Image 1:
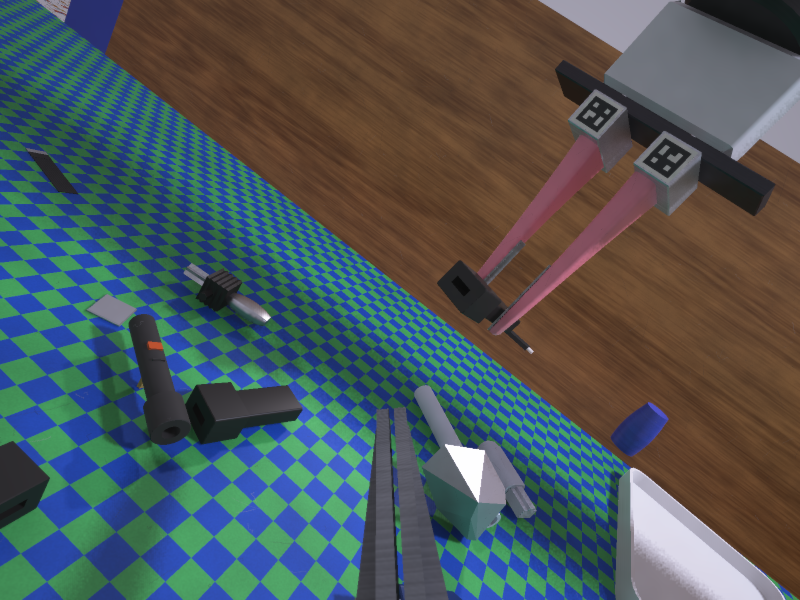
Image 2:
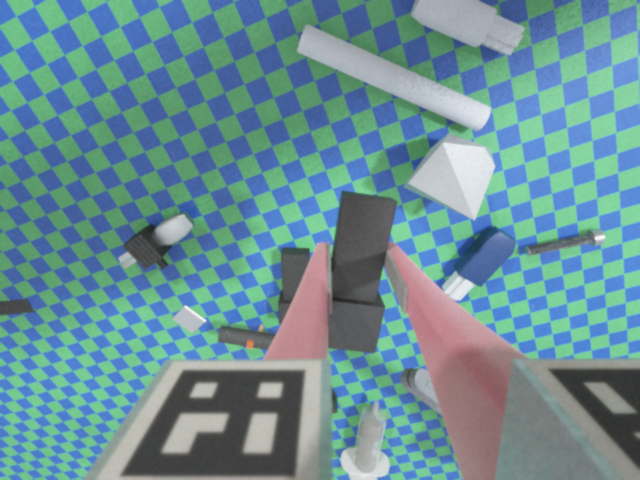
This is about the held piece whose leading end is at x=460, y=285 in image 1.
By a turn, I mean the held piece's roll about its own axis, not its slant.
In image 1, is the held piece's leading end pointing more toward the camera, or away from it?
Toward
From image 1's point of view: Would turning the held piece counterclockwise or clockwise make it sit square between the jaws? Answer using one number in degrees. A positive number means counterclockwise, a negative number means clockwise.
3
